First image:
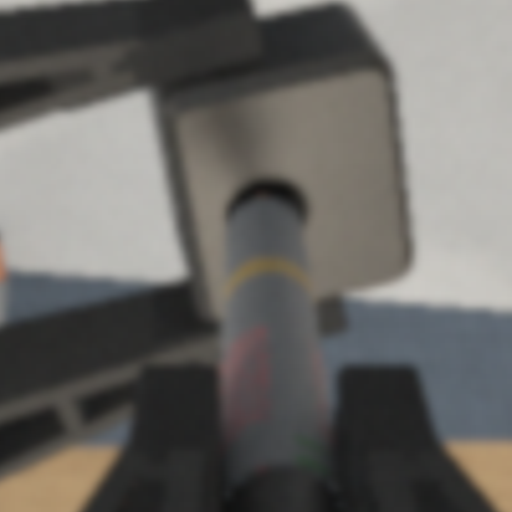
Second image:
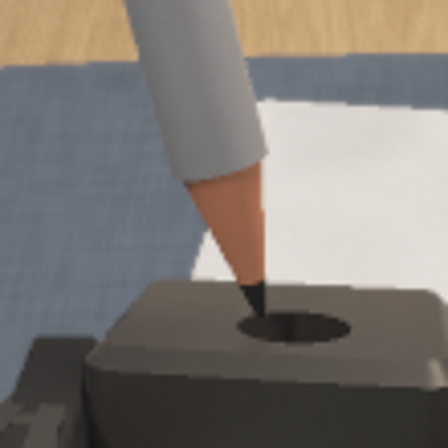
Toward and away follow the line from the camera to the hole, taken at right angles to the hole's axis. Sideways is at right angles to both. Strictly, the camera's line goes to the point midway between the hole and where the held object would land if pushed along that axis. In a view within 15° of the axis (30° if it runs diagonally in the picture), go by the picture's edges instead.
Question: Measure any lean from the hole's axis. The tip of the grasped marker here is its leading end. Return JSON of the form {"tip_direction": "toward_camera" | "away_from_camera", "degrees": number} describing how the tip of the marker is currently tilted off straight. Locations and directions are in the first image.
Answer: {"tip_direction": "away_from_camera", "degrees": 15.6}

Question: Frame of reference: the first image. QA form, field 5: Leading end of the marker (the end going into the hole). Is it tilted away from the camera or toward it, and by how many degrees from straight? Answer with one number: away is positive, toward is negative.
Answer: 15.6°

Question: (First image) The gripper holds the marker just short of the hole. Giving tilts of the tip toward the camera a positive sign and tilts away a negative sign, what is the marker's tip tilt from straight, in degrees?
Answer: -15.6°

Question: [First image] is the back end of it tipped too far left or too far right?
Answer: left

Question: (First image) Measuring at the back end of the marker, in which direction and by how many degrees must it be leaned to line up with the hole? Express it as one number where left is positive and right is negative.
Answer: -5.4°

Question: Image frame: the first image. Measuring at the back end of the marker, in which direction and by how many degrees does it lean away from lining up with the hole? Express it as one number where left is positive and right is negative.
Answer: +5.4°

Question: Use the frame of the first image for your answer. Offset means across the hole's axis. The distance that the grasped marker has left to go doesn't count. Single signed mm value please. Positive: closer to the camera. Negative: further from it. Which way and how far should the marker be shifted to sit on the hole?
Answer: -4.0

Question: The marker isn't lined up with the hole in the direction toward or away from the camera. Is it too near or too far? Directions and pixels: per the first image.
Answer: Too near
